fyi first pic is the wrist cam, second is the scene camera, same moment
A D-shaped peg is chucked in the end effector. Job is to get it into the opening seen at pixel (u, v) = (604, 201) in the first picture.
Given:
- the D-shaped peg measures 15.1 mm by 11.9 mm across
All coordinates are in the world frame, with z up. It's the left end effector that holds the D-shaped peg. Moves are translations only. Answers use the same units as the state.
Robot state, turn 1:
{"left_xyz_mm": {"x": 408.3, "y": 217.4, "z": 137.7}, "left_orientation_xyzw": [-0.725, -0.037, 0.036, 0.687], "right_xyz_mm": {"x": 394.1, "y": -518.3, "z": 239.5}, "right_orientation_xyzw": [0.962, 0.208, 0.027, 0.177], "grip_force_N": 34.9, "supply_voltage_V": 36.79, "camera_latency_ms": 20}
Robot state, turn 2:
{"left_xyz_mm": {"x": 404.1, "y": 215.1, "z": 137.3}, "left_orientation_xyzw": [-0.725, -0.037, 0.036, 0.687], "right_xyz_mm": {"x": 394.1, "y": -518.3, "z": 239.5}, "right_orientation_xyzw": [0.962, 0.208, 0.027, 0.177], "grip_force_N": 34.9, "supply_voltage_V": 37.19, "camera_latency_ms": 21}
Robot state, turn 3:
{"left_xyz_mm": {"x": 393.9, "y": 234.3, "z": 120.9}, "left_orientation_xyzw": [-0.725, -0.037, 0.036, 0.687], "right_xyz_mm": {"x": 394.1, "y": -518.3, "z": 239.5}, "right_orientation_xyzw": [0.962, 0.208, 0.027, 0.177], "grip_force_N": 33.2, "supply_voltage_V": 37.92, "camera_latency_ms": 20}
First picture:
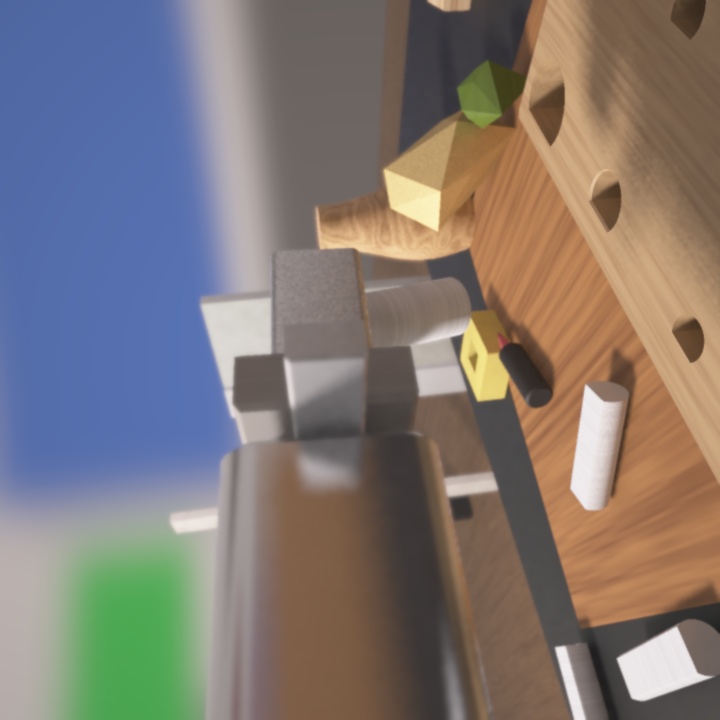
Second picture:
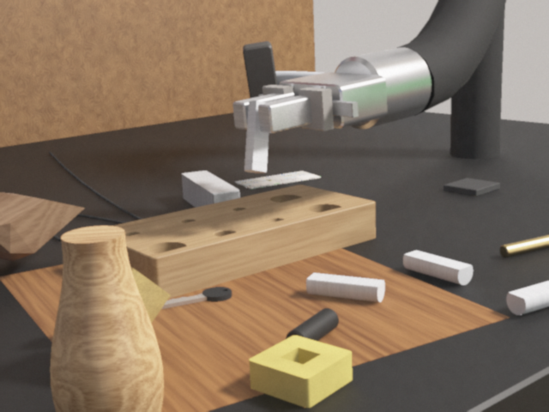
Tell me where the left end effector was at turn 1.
{"x": 408.3, "y": 217.4, "z": 137.7}
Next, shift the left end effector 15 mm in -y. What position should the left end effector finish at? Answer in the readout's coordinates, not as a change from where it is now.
{"x": 393.9, "y": 219.3, "z": 120.9}
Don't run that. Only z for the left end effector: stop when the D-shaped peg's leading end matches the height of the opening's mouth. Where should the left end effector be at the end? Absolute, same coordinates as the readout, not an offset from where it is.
{"x": 393.9, "y": 234.3, "z": 77.8}
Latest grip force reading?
33.2 N
